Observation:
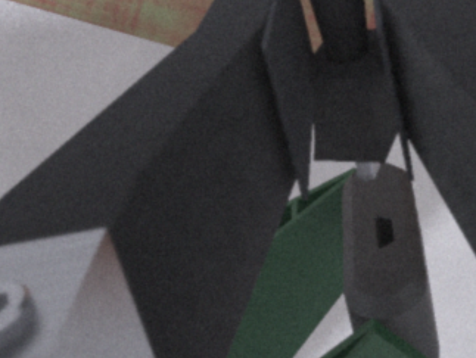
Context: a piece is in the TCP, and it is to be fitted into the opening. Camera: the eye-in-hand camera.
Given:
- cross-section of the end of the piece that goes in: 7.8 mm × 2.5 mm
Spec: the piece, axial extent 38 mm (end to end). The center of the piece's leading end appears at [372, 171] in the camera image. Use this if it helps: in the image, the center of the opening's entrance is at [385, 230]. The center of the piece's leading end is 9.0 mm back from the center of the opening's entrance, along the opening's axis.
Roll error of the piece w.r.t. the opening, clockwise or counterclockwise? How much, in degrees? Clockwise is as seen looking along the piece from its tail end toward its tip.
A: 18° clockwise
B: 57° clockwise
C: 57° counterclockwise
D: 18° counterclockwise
A
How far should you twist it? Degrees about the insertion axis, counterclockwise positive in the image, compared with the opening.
+18
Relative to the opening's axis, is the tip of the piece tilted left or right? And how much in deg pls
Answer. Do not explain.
0°
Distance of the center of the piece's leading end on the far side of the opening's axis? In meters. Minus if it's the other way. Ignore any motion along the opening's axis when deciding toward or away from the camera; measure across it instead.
0.0043
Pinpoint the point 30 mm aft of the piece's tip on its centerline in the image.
[340, 13]
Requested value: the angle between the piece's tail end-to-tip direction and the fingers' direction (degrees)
89°
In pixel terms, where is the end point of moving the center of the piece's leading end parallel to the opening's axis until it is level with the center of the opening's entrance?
[381, 214]
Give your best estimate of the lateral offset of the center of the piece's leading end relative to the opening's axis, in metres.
0.0043 m
